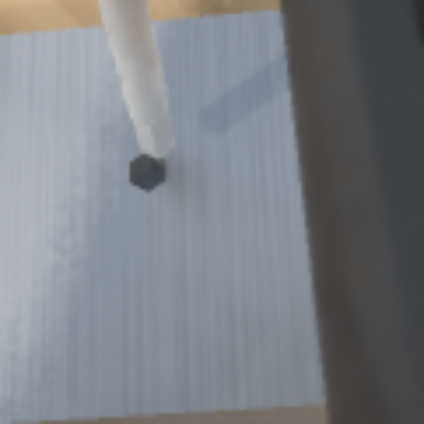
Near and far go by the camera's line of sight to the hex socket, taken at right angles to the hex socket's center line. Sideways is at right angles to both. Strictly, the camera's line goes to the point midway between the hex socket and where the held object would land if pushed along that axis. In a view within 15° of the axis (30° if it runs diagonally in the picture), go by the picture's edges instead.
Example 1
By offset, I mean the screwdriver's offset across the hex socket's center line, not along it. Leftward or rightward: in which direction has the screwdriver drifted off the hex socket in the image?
Rightward
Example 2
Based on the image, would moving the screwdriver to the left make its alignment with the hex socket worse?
No
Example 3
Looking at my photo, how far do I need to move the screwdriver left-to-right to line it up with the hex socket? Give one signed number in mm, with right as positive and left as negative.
-2 mm
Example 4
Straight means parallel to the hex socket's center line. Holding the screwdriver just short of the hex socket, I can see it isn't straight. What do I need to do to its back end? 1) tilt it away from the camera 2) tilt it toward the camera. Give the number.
1
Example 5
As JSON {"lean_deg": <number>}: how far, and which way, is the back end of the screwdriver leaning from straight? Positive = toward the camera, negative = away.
{"lean_deg": 4}
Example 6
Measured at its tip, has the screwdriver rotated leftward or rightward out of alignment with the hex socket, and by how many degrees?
Leftward, 3°
